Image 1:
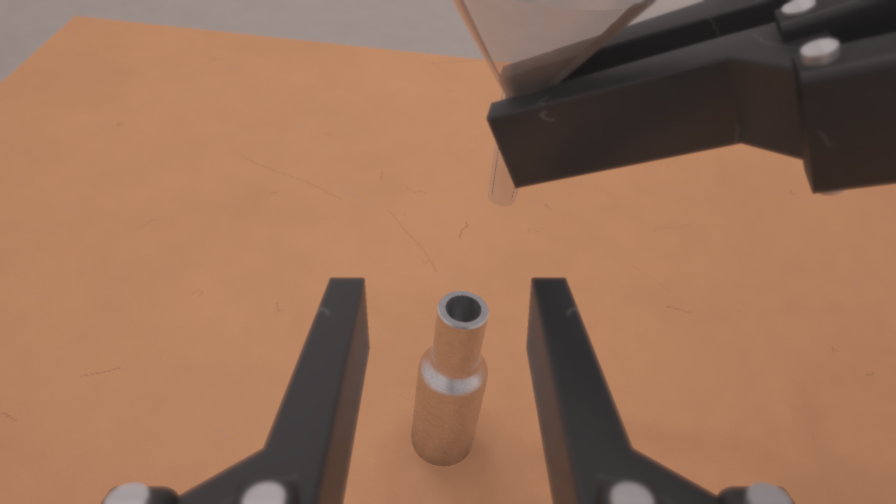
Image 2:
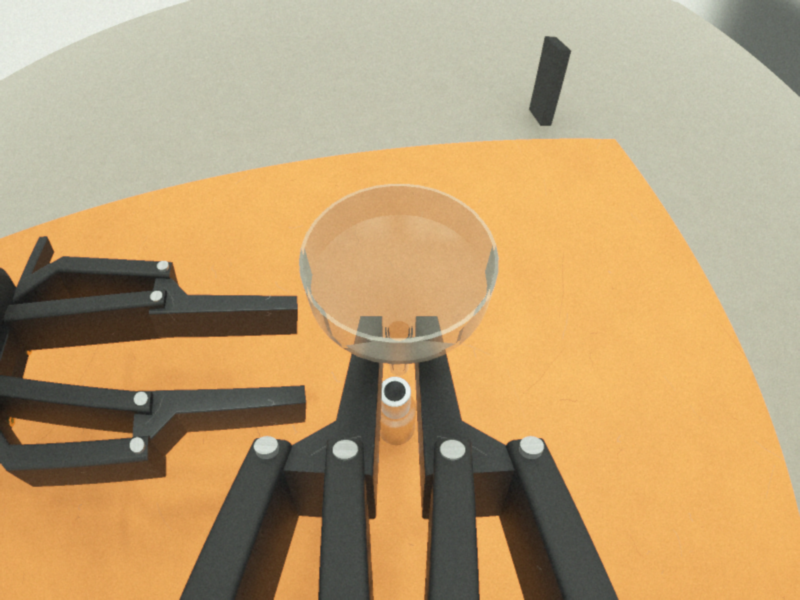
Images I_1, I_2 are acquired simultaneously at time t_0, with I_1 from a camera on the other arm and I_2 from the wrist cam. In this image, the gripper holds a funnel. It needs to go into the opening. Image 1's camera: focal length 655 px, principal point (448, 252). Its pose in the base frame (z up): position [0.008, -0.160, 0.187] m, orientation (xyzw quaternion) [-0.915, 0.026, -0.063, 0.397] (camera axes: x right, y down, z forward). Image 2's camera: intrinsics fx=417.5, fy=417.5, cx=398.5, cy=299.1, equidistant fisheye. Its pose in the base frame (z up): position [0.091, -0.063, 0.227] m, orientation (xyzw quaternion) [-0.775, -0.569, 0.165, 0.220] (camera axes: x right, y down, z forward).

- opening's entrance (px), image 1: (463, 308)
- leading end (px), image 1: (501, 197)
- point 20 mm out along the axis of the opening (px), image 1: (472, 251)
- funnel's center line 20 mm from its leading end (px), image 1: (516, 119)
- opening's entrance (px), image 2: (394, 391)
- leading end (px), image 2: (398, 367)
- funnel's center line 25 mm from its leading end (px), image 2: (398, 332)
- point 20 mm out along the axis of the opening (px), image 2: (394, 373)
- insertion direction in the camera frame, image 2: [0.00, 0.53, 0.85]
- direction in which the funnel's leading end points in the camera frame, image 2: [0.00, 0.53, 0.85]
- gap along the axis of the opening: 36.1 mm
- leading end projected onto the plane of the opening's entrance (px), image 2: (399, 400)
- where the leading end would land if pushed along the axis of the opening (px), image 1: (480, 306)
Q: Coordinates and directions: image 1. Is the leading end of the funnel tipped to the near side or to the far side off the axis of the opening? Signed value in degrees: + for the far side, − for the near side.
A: 0
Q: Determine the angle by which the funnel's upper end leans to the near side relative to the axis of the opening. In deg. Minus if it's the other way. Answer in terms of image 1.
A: 0
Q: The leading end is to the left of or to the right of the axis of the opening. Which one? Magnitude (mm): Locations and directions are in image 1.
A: 4.3 mm right
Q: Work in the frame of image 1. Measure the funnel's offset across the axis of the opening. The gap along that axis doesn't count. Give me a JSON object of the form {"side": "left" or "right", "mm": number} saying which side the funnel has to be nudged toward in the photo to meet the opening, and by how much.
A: {"side": "left", "mm": 4.3}
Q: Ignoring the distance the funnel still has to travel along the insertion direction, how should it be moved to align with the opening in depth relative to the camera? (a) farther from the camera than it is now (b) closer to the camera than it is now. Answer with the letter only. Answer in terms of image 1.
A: b
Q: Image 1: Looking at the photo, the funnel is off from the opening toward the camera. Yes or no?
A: No
